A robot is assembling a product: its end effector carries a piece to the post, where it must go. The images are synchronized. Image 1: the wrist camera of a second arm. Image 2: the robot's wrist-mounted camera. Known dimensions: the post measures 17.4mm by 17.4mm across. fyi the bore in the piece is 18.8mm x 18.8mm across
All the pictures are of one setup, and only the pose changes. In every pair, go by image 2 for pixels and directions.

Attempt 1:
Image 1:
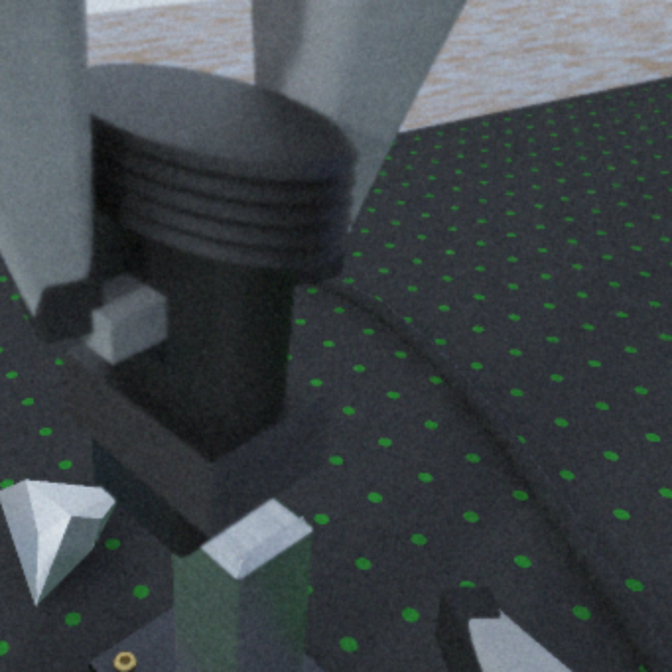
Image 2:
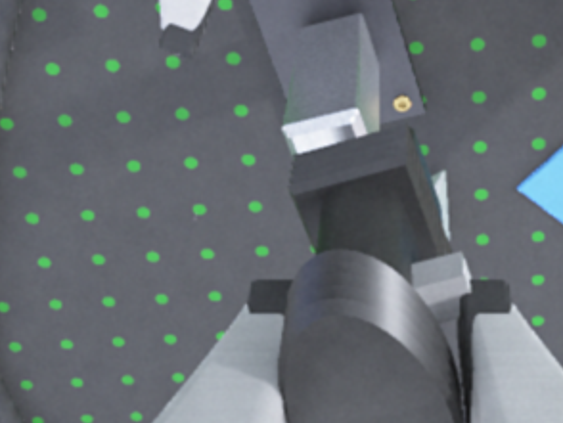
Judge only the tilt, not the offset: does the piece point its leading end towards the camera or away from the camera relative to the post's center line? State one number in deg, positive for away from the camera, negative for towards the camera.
3

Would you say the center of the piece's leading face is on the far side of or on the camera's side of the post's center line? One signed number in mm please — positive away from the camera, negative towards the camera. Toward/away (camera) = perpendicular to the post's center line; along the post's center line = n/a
-1.9

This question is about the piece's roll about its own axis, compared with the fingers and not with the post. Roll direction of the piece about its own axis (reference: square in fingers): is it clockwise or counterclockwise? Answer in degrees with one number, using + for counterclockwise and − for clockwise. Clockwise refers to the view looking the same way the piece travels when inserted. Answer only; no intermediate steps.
18

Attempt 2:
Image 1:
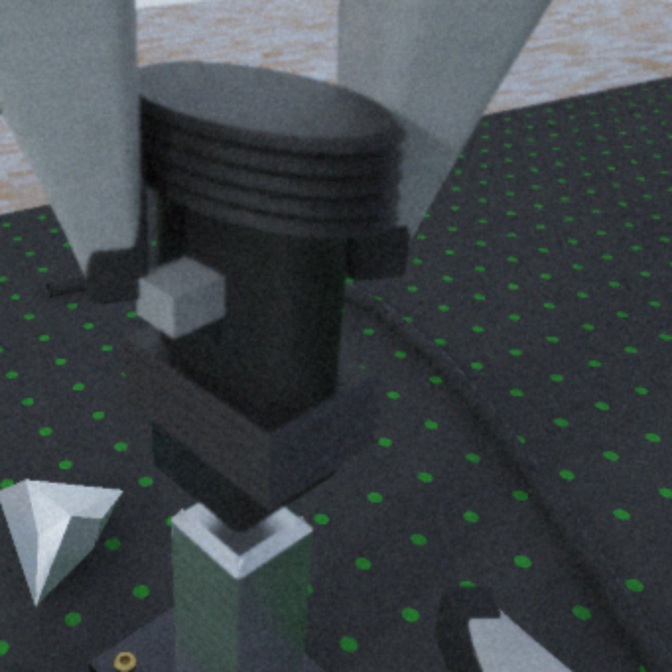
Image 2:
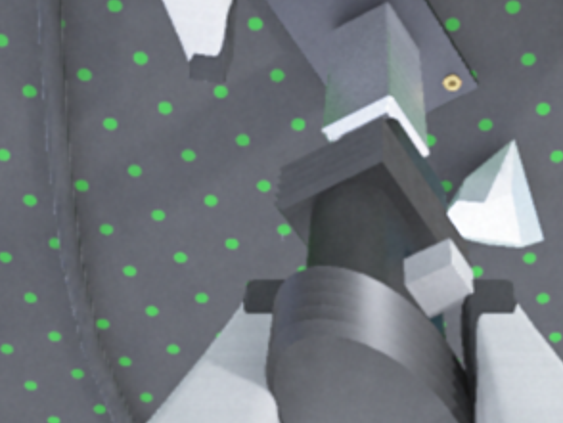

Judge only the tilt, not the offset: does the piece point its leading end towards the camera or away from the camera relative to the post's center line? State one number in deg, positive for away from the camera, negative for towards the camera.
0

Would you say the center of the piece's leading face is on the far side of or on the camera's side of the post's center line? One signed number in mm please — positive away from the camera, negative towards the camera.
-0.4

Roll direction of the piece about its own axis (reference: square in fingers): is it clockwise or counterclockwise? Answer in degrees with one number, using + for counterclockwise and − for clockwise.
30

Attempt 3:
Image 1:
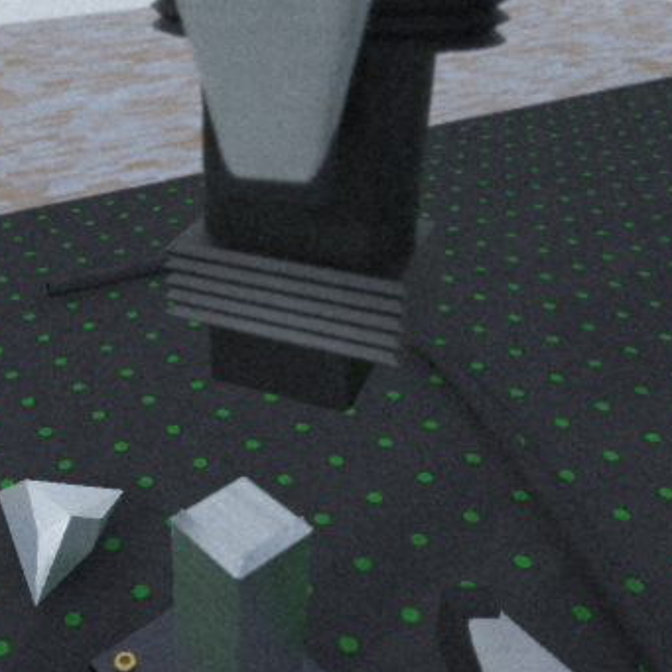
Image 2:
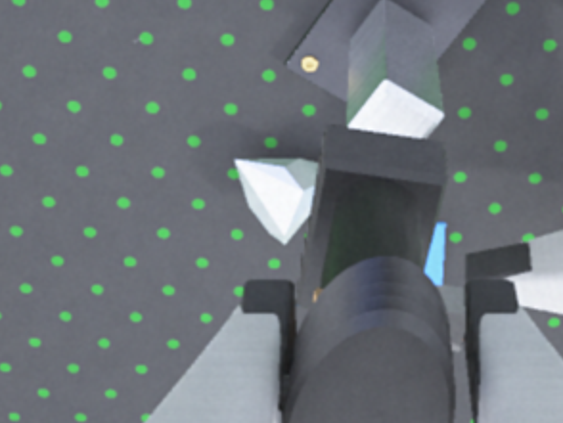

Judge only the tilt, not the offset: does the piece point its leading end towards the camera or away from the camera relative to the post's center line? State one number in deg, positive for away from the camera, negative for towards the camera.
0

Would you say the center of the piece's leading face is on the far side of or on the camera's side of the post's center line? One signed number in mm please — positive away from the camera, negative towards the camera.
-7.6

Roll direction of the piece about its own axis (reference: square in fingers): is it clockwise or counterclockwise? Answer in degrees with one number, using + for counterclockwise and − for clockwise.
-10
